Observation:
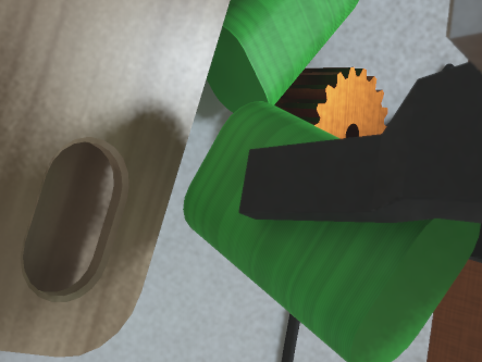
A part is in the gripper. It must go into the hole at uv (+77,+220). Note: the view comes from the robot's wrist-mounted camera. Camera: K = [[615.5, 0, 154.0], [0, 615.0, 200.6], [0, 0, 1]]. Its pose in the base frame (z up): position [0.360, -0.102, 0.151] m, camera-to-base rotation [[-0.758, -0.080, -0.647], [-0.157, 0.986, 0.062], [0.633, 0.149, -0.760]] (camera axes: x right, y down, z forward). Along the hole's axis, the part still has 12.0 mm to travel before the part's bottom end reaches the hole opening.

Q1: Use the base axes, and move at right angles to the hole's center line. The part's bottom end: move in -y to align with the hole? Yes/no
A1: no
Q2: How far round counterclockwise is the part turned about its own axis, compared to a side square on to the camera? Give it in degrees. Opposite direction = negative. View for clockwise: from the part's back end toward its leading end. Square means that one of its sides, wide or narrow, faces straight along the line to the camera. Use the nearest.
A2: 6
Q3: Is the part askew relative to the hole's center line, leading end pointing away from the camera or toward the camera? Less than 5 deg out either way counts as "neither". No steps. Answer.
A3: neither
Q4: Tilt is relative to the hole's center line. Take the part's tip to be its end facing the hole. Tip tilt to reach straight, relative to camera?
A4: 3° toward the camera.
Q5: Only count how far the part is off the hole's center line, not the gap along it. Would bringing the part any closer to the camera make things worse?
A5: No
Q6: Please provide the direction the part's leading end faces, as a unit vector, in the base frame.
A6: [-0.07, -0.31, -0.95]
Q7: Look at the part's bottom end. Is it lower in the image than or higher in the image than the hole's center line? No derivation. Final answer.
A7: higher
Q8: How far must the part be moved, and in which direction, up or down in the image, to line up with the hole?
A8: 16.7 mm down
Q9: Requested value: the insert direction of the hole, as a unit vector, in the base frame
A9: [0.00, 0.00, -1.00]
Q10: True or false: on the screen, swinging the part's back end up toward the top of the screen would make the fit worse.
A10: False
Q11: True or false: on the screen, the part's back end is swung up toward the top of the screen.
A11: False
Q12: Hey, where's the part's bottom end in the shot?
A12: (234, 169)
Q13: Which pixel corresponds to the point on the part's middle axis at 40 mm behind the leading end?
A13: (384, 269)
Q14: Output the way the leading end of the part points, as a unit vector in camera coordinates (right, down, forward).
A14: [-0.50, -0.44, 0.75]
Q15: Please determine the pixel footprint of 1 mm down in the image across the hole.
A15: 5.1
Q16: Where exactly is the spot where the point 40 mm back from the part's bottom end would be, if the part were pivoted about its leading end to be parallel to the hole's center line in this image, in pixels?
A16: (418, 197)
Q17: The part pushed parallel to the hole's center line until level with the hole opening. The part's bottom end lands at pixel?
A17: (194, 163)
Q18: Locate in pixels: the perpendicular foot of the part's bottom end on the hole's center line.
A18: (113, 231)
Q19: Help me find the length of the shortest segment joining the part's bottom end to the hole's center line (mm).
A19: 31.9 mm
